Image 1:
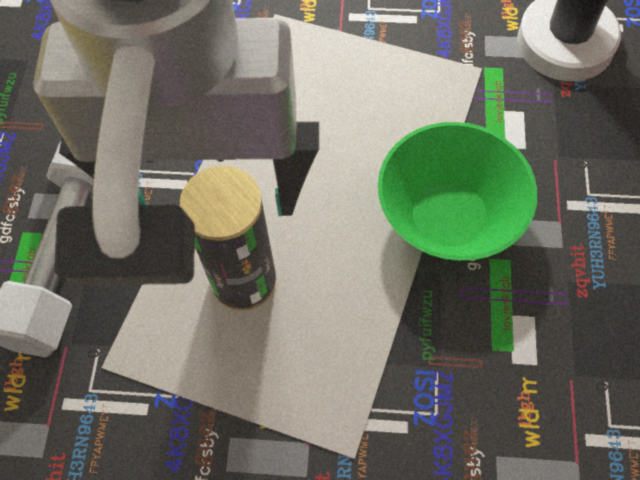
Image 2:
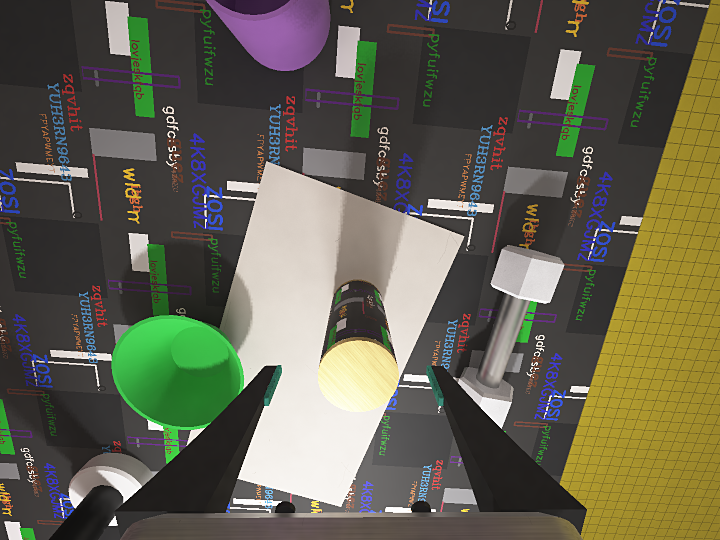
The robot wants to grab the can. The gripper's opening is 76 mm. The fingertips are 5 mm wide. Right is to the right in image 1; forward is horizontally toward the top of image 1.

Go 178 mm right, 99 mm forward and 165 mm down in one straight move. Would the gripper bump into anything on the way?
Yes
